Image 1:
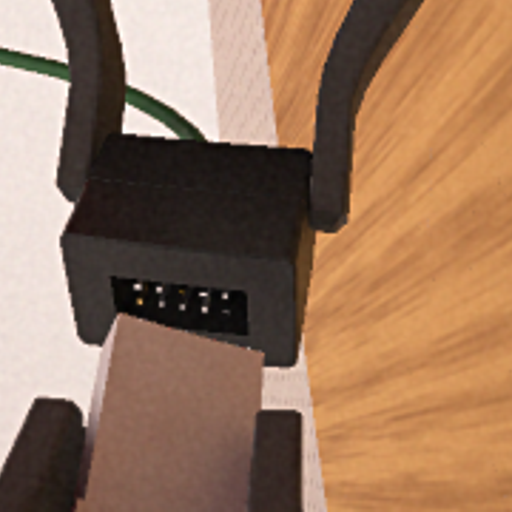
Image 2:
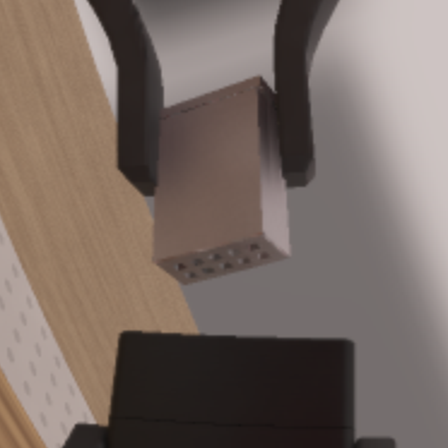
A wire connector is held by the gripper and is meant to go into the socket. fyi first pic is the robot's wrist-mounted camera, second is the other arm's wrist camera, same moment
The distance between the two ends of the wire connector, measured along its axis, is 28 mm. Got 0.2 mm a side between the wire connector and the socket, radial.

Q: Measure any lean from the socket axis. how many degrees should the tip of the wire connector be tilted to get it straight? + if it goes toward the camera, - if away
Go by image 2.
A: -5°
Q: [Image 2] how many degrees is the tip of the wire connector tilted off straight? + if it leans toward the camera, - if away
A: +5°
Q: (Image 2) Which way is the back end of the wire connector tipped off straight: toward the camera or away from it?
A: The back end is tipped away from the camera.
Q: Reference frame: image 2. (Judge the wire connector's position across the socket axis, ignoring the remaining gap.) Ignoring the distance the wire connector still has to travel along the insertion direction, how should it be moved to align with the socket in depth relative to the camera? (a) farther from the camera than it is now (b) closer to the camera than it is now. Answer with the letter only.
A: a
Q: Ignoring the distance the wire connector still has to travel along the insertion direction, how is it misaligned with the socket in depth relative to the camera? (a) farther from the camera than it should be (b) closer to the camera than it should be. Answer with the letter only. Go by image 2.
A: b
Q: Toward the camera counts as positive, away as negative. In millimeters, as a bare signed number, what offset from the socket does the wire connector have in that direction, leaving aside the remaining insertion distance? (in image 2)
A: 5.2
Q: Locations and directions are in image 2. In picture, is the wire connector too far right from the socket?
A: No
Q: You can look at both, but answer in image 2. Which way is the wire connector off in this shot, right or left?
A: It's off to the left.
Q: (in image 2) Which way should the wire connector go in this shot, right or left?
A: It should go right.
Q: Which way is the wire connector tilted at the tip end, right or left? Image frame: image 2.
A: Right
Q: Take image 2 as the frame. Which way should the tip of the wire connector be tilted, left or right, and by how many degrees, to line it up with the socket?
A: Left, 5 degrees
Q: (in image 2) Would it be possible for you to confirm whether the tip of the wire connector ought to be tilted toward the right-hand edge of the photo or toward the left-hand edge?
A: It ought to be tilted toward the left-hand edge.
